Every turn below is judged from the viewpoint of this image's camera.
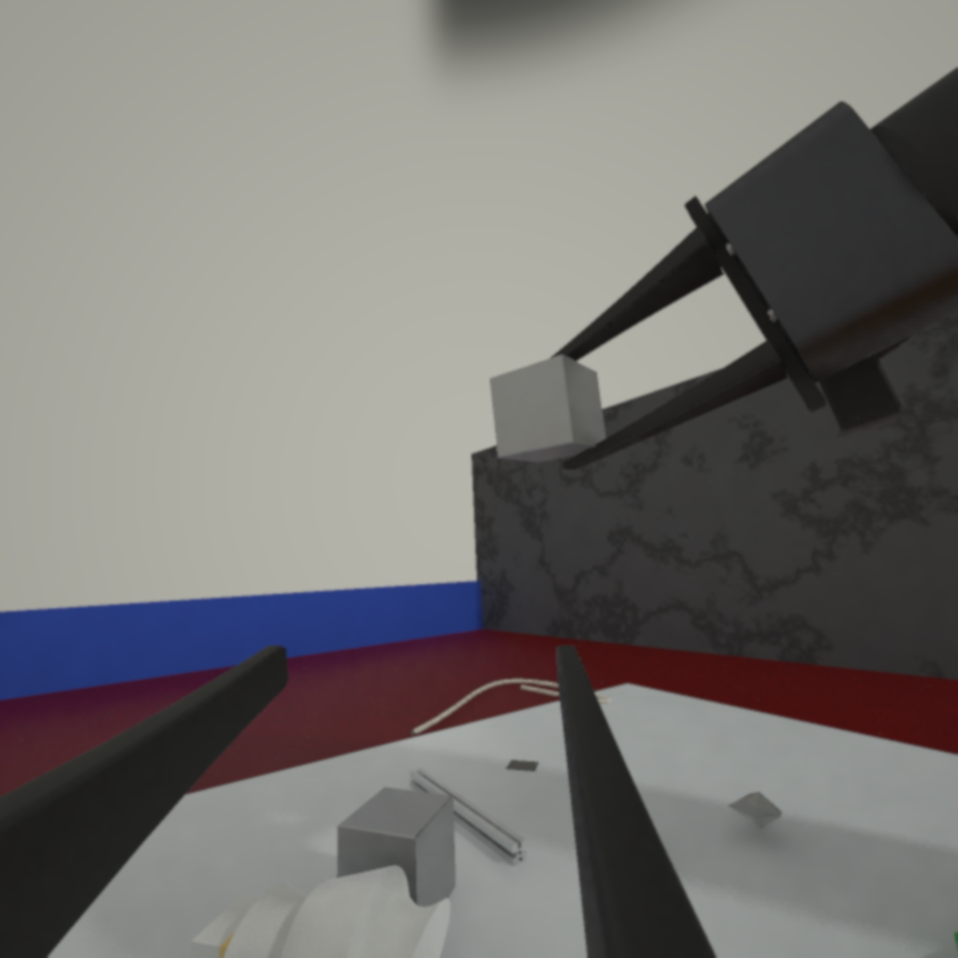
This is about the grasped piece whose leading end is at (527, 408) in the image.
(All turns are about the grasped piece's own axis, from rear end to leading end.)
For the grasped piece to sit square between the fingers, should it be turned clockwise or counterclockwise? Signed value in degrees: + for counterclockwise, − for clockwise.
17.6
